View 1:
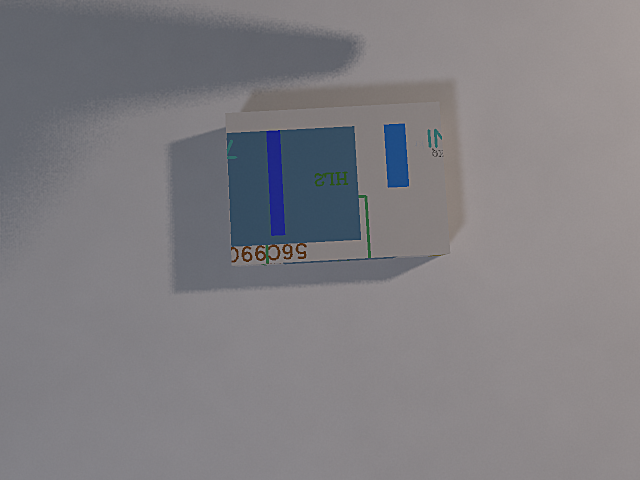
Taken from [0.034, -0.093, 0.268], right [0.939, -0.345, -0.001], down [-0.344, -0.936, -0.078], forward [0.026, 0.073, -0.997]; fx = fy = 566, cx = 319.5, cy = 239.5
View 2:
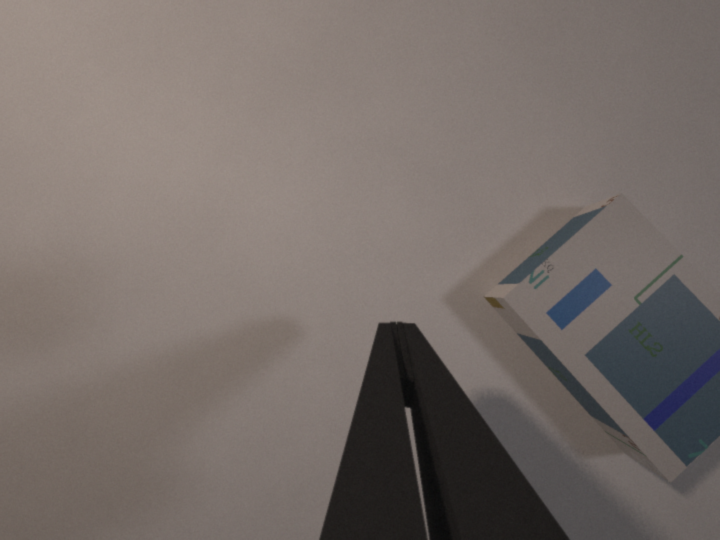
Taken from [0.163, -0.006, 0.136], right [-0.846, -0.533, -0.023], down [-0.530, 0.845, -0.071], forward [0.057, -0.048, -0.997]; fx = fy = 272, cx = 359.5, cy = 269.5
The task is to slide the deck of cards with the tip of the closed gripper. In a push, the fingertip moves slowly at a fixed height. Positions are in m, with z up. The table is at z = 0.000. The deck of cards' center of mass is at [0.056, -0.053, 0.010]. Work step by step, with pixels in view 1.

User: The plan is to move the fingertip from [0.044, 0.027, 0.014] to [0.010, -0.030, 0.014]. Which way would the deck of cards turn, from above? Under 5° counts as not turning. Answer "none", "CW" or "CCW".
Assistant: Center of mass: [336, 186]
Path: [252, 33] to [222, 173]
Looking along the push, its line passes 0.052 m right of the center of mass.
Pushing on the right turns it counterclockwise.
Answer: CCW
